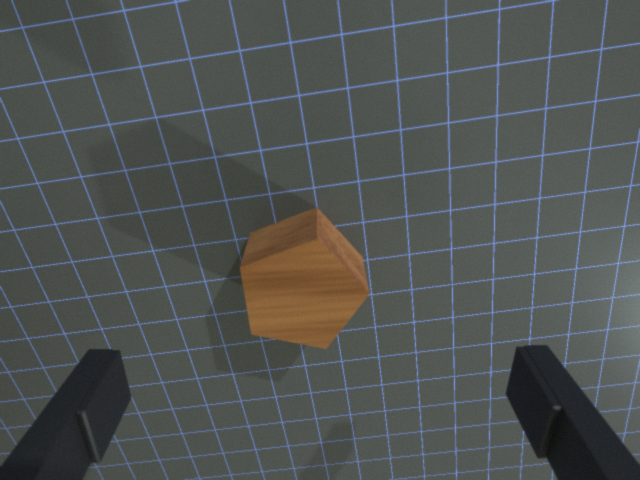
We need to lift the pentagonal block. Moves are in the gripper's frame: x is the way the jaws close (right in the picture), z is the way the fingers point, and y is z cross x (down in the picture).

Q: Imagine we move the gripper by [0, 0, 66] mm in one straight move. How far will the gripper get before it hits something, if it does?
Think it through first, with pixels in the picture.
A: Path of the gripper's tip: [318, 371] to [317, 254]
Height above the table: 59 mm to -7 mm
After 60 mm, a finger hits the table at [454, 242].
Answer: About 60 mm
